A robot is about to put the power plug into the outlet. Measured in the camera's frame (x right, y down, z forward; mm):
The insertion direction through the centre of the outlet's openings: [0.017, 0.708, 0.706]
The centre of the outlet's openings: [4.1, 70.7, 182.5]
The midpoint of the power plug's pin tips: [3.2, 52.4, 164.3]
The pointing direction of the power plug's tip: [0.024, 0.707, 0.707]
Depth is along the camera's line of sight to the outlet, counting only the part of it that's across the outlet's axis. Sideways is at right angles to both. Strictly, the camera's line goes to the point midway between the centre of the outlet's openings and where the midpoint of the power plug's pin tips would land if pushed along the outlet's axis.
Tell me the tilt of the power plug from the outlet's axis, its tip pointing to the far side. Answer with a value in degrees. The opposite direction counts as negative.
0
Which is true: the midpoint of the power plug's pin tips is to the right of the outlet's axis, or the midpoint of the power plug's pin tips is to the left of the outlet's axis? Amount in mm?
0.5 mm left
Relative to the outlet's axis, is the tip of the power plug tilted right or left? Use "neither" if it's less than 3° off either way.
neither
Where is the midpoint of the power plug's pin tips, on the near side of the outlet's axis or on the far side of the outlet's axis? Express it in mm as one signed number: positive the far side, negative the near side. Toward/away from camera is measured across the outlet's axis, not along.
0.0
